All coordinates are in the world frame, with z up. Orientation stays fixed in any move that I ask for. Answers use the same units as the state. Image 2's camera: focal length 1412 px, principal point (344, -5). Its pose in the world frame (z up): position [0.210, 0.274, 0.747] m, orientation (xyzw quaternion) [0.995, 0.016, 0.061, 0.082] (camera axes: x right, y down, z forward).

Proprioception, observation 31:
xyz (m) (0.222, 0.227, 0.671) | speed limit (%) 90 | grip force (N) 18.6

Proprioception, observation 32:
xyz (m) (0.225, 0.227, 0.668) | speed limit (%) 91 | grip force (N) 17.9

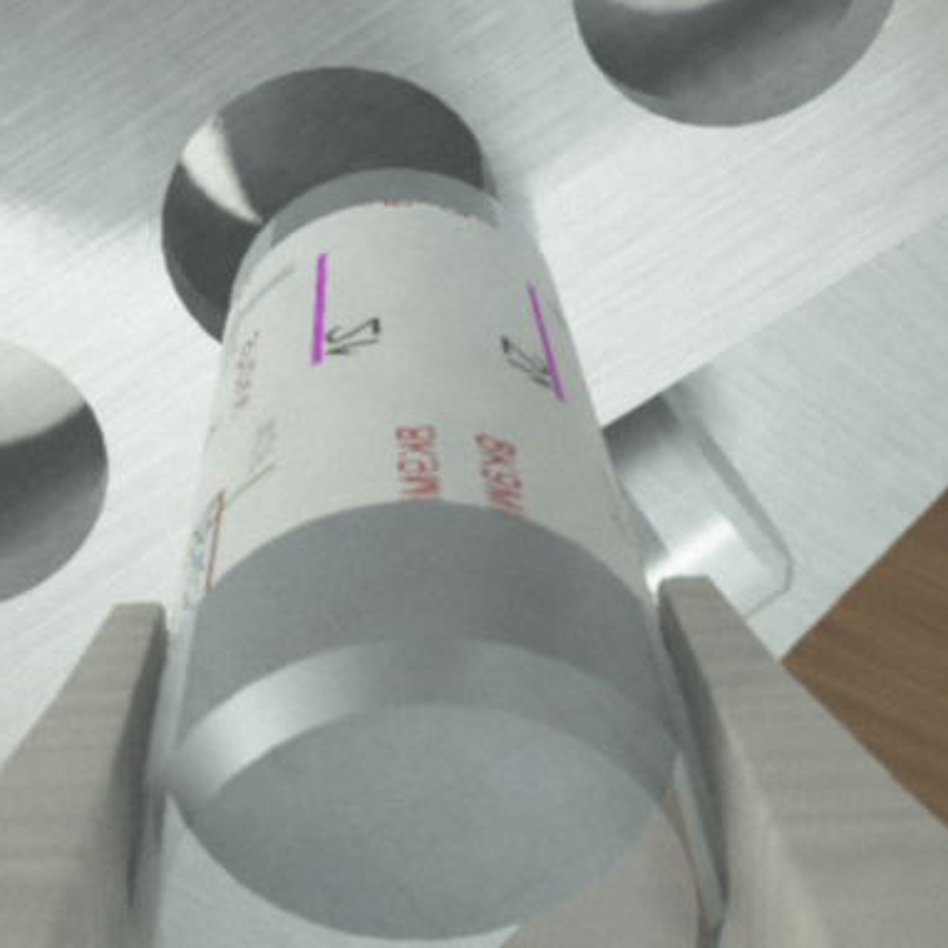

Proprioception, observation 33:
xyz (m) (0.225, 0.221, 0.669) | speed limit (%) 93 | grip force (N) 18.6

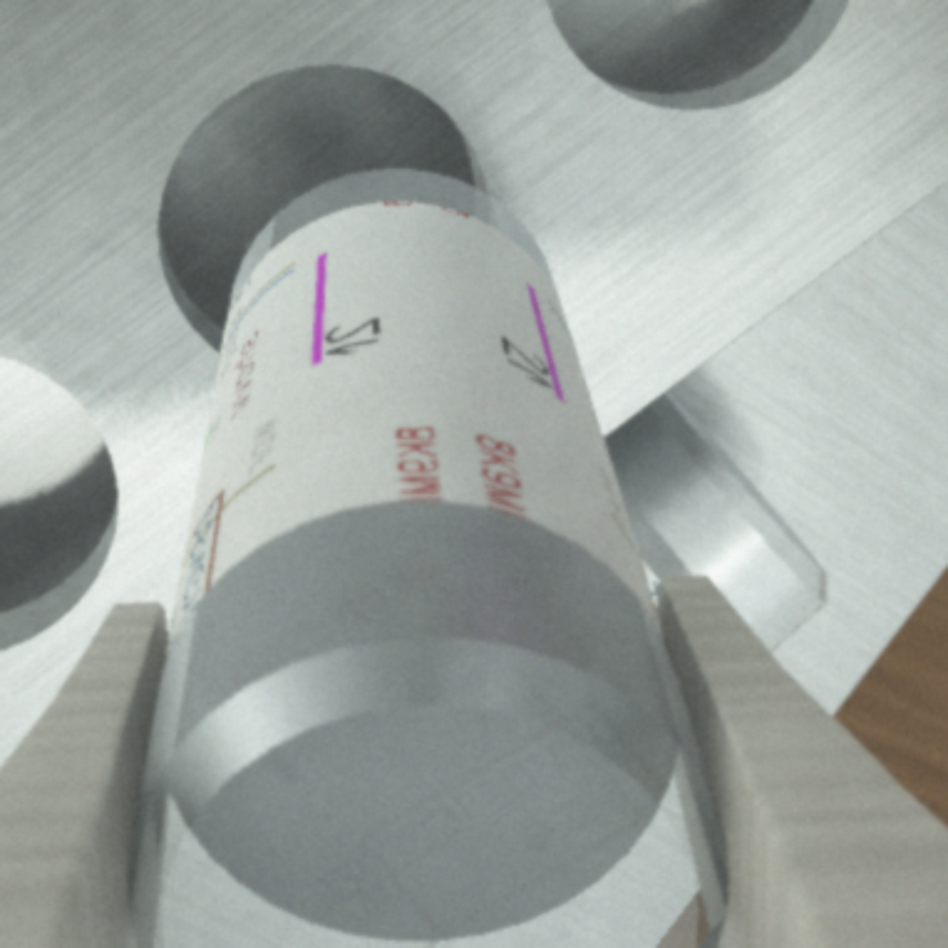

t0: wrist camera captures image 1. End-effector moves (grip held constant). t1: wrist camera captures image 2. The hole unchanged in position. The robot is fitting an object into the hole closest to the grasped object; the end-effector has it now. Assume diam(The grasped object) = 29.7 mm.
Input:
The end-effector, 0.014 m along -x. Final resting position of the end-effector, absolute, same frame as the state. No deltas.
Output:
(0.211, 0.221, 0.669)
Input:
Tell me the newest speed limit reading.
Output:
93%
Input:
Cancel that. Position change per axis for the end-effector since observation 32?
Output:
(0.000, -0.006, 0.001)
